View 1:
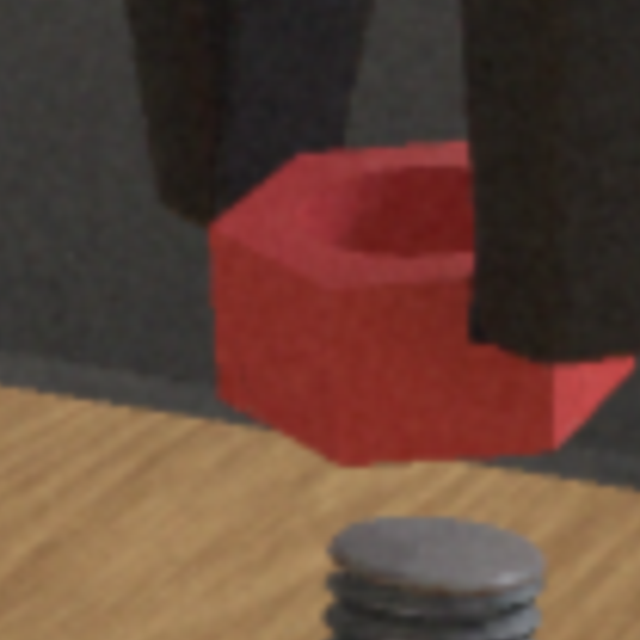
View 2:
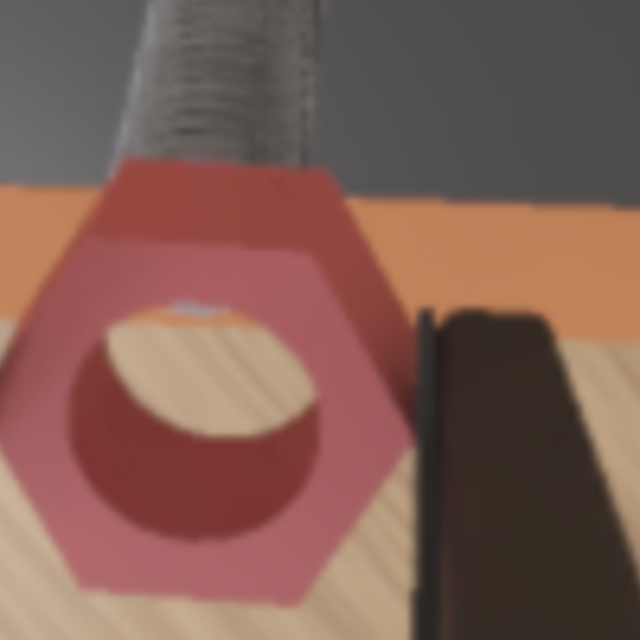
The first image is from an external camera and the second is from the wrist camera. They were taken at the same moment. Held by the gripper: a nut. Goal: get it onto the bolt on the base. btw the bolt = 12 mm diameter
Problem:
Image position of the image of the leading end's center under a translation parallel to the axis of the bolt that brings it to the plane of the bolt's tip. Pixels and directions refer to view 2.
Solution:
[235, 236]

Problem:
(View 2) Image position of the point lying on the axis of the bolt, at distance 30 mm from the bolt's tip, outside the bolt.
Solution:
[132, 633]

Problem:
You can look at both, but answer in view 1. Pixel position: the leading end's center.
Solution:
[426, 387]

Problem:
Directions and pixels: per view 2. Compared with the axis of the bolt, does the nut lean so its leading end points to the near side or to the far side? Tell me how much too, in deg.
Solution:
Far side, 10°

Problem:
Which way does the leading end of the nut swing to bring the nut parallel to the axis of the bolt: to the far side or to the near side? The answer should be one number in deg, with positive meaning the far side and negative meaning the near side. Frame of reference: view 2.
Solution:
-10

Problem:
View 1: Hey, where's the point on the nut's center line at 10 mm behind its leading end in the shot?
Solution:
[421, 214]

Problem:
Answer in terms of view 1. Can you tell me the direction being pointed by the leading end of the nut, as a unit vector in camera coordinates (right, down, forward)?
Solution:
[0.09, 0.89, 0.44]

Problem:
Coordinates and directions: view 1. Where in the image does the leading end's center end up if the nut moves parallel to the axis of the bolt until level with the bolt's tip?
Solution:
[413, 535]

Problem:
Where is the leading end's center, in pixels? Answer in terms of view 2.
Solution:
[222, 327]

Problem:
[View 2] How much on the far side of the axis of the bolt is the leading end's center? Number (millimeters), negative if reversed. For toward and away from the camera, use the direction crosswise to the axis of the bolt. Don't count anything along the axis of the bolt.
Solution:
-0.4

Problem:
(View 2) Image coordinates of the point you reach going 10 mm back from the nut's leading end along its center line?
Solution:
[193, 423]

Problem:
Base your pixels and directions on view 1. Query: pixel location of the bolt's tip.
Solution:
[437, 546]

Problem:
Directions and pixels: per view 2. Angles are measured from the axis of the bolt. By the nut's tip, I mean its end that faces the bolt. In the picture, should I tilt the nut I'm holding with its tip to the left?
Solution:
Yes

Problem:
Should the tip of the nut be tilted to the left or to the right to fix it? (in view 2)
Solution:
The tip should be tilted to the left.

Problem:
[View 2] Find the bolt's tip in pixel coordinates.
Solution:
[199, 236]

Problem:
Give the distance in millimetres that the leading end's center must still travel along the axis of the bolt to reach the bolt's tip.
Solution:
8.3 mm

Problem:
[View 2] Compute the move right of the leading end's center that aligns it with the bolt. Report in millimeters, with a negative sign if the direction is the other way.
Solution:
-2.1

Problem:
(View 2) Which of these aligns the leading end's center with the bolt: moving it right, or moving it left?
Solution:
Left

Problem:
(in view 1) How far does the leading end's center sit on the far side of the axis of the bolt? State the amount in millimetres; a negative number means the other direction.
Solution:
1.6
